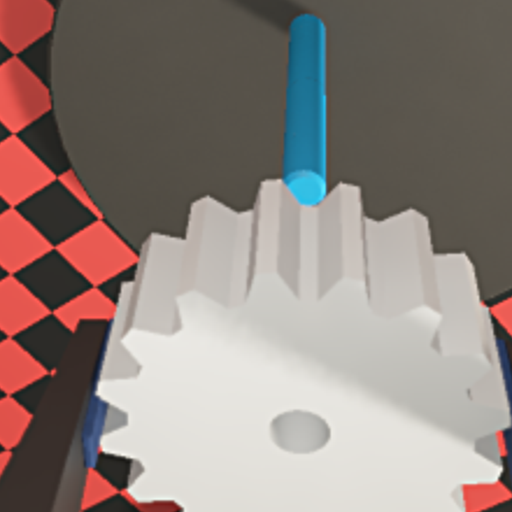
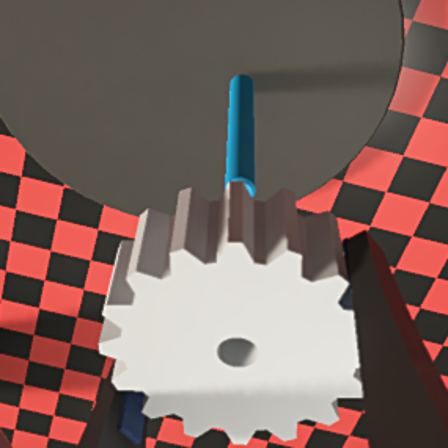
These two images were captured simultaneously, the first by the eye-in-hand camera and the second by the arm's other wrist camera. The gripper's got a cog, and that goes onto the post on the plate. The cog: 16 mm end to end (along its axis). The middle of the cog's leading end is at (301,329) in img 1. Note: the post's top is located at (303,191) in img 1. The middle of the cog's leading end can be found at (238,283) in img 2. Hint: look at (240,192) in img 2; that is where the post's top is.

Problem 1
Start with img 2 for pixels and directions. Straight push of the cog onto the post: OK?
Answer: Yes. It's lined up and straight, so guide it straight on.
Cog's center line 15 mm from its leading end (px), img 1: (299,428)
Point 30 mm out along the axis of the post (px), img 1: (300,343)
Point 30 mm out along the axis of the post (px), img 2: (238,293)
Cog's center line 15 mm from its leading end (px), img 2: (237,350)
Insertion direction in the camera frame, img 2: [0.08, -0.44, 0.89]
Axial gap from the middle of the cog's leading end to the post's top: 28 mm
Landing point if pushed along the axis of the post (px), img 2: (240,192)
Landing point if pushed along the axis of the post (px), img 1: (303,191)
